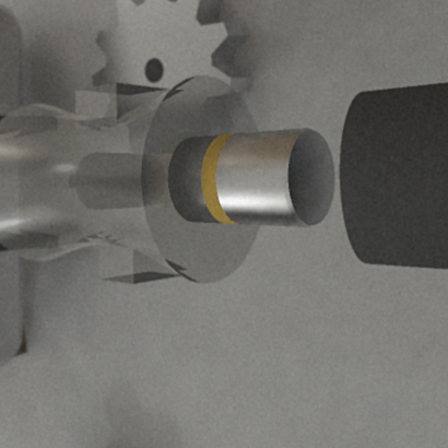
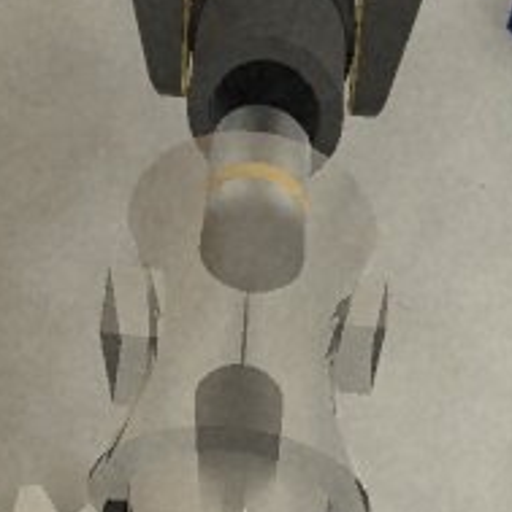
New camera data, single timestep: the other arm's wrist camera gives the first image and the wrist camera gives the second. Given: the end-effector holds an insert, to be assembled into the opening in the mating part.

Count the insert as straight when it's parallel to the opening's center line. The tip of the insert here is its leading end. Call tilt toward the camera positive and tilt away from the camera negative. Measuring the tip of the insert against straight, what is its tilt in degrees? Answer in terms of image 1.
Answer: +7°
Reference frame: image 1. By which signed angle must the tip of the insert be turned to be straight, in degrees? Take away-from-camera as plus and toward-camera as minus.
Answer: +7°
